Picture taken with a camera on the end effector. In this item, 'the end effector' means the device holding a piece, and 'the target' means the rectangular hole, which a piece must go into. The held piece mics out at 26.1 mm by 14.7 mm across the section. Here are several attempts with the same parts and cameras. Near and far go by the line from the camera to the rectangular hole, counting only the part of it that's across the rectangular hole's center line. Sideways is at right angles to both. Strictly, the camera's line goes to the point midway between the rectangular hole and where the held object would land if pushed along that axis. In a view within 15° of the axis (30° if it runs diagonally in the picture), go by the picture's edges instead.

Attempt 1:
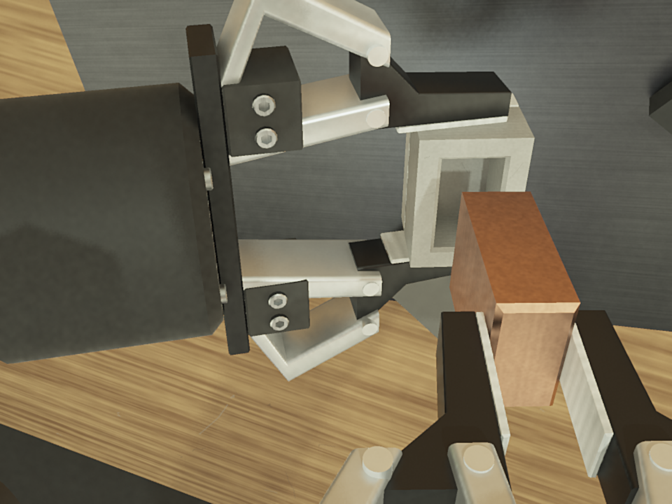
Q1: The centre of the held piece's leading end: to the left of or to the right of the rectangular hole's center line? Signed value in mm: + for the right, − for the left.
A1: 2
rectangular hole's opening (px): (468, 206)

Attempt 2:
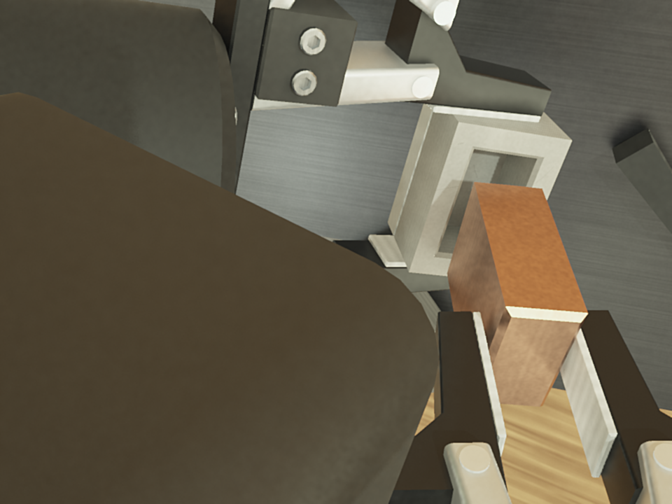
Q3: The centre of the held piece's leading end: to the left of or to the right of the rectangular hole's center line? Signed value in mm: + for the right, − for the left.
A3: -2
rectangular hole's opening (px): (487, 208)

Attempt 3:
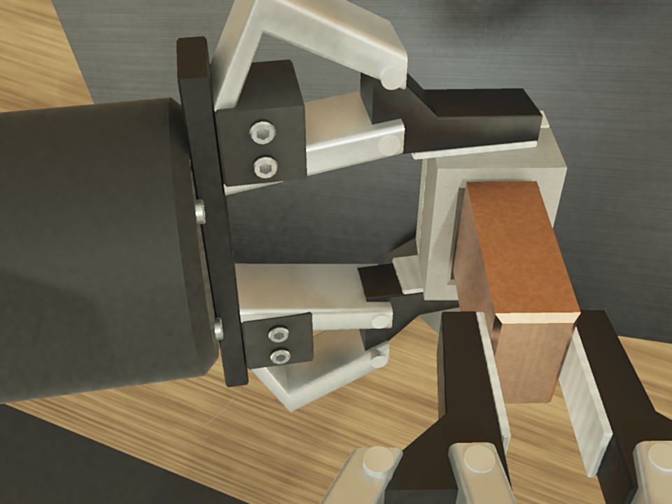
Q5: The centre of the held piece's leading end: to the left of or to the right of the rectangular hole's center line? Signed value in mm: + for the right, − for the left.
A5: 1
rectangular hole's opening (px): (490, 238)

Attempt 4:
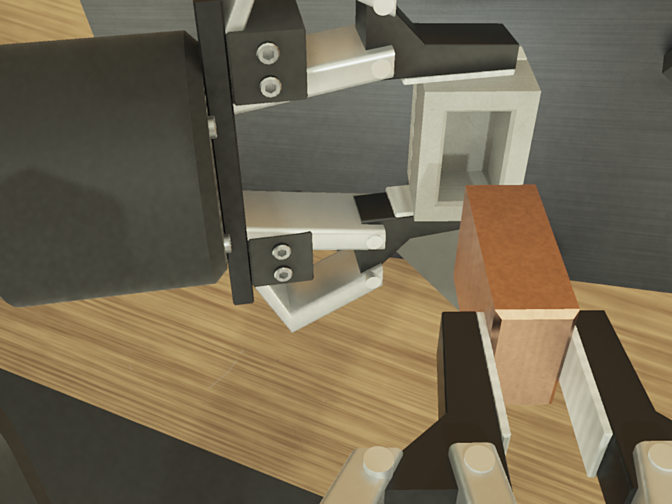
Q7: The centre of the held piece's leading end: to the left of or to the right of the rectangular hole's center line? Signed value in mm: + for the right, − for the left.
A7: 0
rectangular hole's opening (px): (473, 160)

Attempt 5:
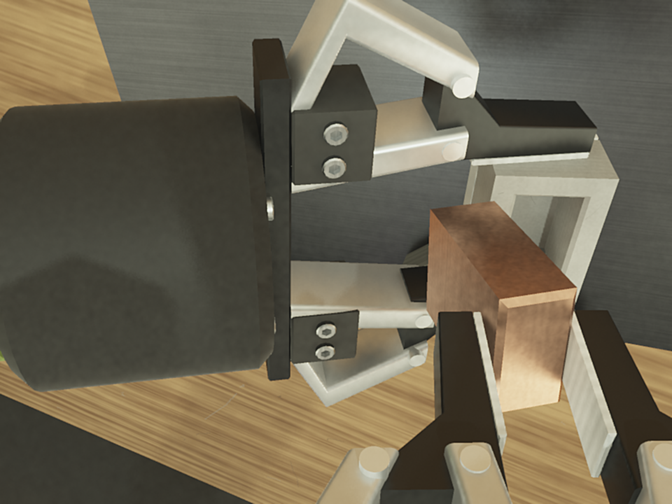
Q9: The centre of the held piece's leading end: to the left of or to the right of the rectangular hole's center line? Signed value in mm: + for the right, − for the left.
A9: -18
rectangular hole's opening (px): (538, 244)
